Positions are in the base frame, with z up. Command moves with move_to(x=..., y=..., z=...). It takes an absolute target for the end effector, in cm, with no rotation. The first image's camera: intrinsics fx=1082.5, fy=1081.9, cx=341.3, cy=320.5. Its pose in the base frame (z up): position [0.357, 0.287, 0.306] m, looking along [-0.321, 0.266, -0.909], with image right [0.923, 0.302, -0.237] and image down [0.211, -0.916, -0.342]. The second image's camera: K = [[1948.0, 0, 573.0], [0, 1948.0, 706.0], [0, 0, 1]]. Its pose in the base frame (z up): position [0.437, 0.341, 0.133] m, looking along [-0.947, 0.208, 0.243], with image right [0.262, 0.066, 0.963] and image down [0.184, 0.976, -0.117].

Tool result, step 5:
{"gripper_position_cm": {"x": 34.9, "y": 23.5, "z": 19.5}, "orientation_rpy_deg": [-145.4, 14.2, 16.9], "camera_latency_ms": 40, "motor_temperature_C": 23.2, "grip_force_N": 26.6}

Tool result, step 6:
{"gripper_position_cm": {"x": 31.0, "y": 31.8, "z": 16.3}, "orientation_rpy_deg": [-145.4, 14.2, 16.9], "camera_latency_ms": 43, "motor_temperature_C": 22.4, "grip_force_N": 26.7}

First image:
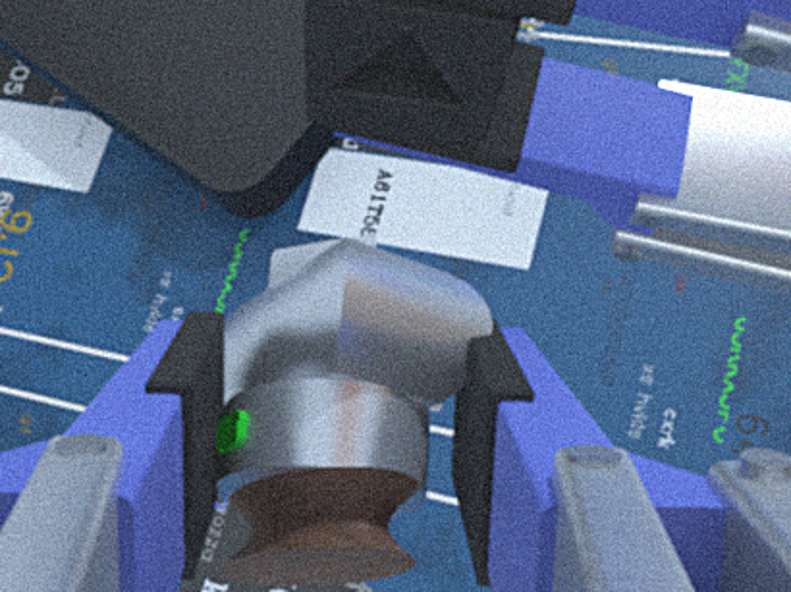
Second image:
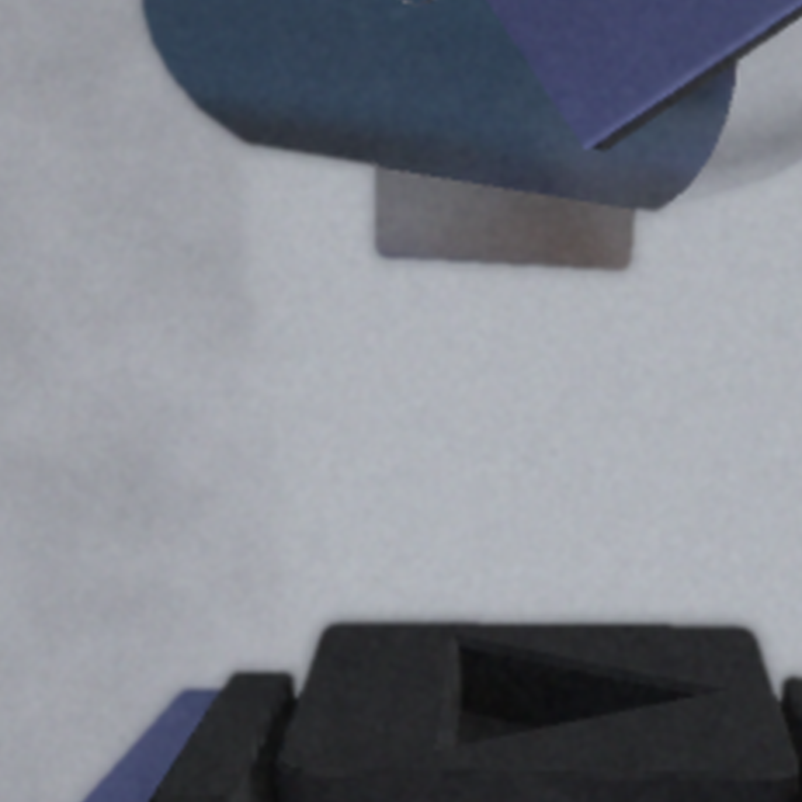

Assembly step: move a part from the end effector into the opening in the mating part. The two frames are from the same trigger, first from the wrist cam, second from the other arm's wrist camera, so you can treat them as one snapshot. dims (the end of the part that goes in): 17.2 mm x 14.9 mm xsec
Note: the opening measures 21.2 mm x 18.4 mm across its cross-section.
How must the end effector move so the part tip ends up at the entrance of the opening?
move_to(x=31.0, y=34.9, z=16.3)
